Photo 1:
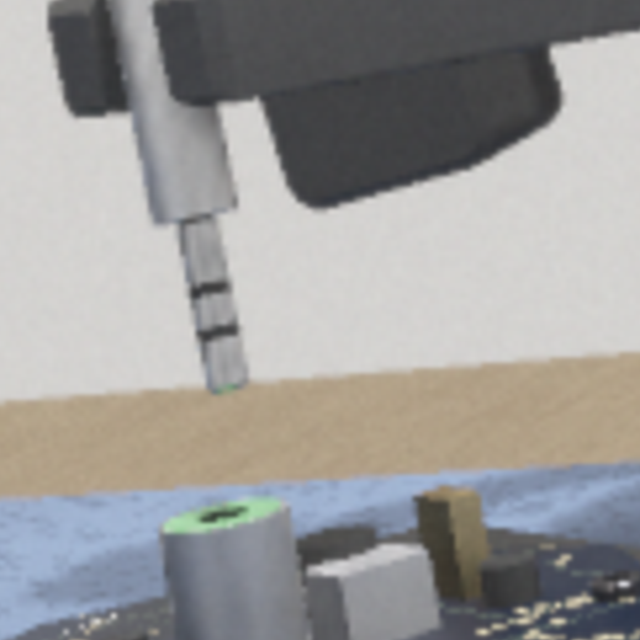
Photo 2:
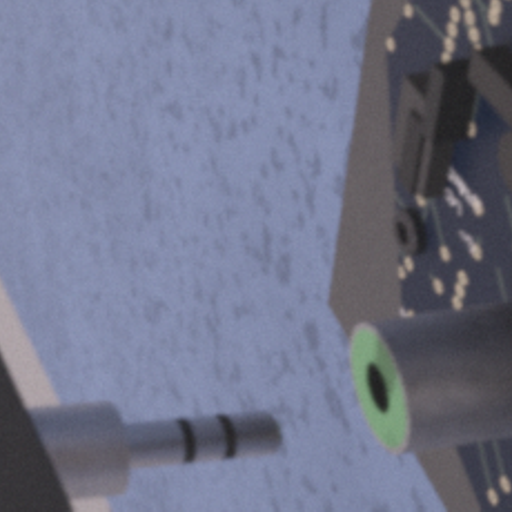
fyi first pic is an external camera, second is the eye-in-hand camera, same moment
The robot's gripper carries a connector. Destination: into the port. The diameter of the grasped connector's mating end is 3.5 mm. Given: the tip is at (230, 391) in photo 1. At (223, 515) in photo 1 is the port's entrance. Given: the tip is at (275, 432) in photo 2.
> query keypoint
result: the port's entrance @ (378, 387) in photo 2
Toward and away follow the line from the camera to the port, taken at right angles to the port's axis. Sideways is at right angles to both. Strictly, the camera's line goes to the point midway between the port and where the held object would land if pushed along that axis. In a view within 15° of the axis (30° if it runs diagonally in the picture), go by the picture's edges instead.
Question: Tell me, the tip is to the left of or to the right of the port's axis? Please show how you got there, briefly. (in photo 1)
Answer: Tip at (230, 391), port at (223, 515)
Gap along the axis ≈ 9.5 mm
Pushed straight in, it lands at (249, 510)
Its miss has a component of 27.0 px to the right
Scale that way ≈ 12.6 px/mm
Offset = 27.0 / 12.6 = 2.1 mm
So: Right
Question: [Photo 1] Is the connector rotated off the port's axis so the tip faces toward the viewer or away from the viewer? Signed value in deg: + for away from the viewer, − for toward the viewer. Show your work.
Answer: If it were straight, the connector would be seen about 81° from end-on
It's seen about 90° from end-on
Its back end leans 90 - 81 = 9° away from the viewer, so its tip points toward the viewer
So: -9
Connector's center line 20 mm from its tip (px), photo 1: (181, 144)
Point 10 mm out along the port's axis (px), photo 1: (202, 390)
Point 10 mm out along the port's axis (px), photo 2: (262, 405)
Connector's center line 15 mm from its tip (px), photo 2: (102, 448)
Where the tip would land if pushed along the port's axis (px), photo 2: (386, 414)
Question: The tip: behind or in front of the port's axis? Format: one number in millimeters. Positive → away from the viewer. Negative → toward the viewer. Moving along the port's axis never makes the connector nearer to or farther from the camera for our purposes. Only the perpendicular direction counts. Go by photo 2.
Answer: -0.1
